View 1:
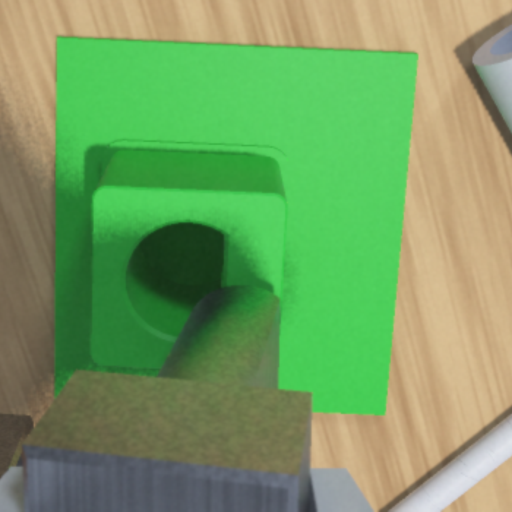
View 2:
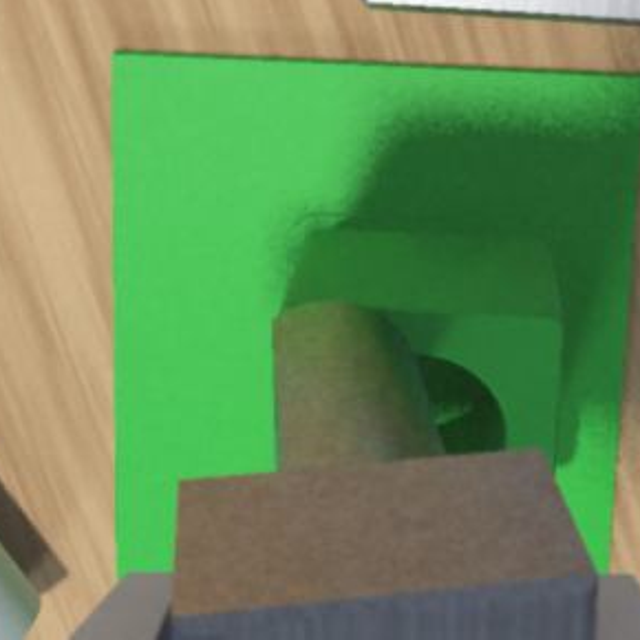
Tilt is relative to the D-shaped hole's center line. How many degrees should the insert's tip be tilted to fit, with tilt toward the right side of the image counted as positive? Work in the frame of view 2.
10°
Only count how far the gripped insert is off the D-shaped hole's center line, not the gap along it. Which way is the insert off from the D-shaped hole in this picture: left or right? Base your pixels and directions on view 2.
left
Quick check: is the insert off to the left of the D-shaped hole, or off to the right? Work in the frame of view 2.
It's off to the left.
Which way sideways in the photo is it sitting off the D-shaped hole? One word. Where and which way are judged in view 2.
left
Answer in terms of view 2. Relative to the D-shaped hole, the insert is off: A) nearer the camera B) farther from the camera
A
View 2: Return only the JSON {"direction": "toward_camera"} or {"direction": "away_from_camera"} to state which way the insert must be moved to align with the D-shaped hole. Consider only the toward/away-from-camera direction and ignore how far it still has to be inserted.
{"direction": "away_from_camera"}
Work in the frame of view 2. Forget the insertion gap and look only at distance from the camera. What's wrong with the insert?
Too close to the camera.
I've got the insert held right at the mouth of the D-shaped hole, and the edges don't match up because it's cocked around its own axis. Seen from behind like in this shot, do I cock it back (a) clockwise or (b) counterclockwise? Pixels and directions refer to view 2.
a
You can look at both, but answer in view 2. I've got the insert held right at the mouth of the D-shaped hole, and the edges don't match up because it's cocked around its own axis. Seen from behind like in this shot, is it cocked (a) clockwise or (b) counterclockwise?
b
